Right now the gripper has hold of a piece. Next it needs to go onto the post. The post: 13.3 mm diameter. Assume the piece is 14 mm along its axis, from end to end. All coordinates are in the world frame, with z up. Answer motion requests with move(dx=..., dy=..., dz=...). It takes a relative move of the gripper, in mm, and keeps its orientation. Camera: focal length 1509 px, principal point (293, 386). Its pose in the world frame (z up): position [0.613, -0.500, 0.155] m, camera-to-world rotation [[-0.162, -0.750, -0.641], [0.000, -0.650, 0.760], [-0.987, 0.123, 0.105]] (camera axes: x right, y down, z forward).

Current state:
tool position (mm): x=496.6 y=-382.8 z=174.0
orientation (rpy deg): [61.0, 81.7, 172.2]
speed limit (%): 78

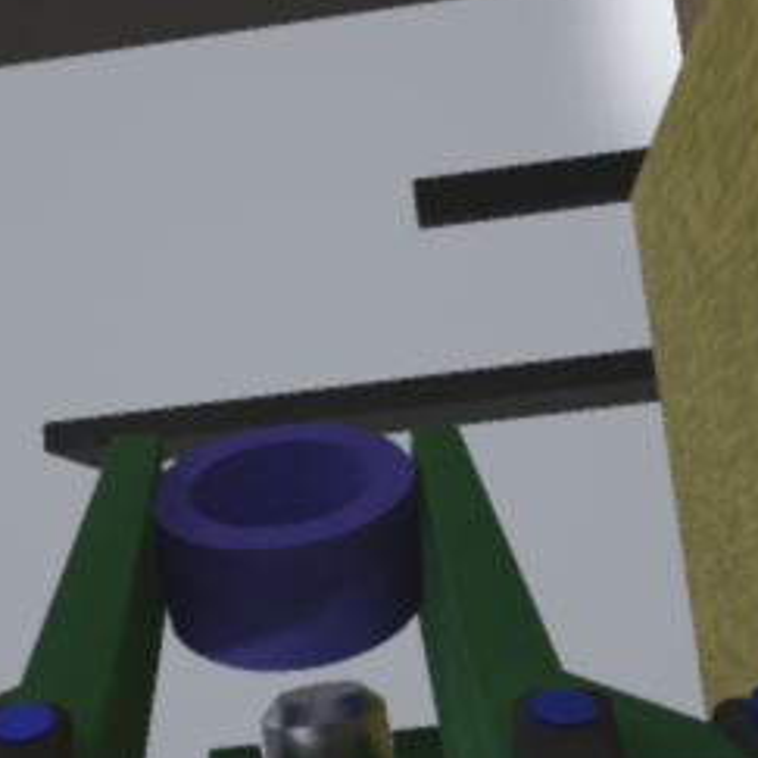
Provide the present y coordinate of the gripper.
-382.8 mm
